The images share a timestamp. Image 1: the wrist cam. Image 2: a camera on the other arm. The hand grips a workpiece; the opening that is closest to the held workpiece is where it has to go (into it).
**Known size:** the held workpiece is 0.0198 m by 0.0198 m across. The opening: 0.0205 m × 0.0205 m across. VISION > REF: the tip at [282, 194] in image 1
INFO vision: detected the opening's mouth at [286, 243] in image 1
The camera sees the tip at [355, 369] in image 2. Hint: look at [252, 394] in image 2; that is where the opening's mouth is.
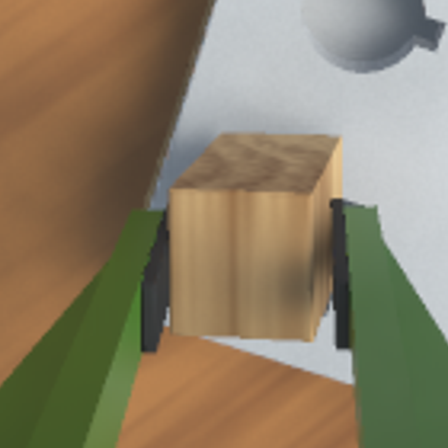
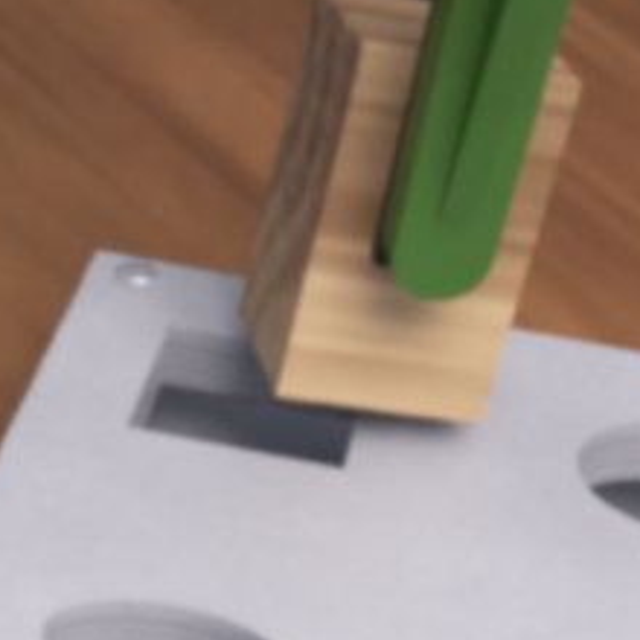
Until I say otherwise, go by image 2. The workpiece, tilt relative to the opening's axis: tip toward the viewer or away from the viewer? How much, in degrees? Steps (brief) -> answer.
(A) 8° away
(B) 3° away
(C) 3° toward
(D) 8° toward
Tip at [355, 369]
10 mm back along its center line: [381, 271]
If it were straight, that would be at [372, 275]
The difference has a component of 7.1 px away from the viewer
At about 4.91 px/mm, that's 7.1 / 4.91 = 1.4 mm
Its rear end leans asin(1.4 / 10) = 8° that way, so its tip points toward the viewer
So: D

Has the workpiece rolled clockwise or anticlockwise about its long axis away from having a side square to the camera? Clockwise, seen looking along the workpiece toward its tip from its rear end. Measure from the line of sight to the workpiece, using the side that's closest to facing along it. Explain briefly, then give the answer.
Across its tip, its midline runs from [259, 356] to [449, 383]
Square to the camera, that would run from [258, 345] to [452, 394]
So it's rolled about 18° anticlockwise
So: anticlockwise

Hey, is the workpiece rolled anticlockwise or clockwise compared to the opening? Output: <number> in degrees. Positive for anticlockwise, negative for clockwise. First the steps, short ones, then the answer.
Across its tip, its midline runs from [259, 356] to [449, 383]
Matched to the opening, that would run from [258, 344] to [452, 395]
So it's rolled about 19° anticlockwise
So: 19

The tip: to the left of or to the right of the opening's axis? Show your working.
Tip at [355, 369], opening at [252, 394]
Gap along the axis ≈ 2.8 mm
Pushed straight in, it lands at [350, 395]
Its miss has a component of 96.5 px to the right
Scale that way ≈ 10.49 px/mm
Offset = 96.5 / 10.49 = 9.2 mm
So: right

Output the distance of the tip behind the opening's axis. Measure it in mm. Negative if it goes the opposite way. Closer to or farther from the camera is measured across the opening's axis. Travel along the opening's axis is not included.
2.8

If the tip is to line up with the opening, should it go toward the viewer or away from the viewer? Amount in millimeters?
2.8 mm toward

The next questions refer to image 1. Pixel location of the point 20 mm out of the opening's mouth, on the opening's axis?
[279, 303]

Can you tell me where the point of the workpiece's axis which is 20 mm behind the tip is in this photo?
[258, 234]

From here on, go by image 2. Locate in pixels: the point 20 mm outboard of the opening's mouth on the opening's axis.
[282, 202]

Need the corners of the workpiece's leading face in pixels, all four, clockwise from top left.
[241, 318], [425, 344], [474, 424], [278, 397]

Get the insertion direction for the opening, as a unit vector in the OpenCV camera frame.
[-0.10, 0.78, 0.62]

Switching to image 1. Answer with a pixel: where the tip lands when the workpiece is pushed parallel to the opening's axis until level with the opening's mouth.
[283, 187]

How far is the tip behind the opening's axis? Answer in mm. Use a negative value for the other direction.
-9.5
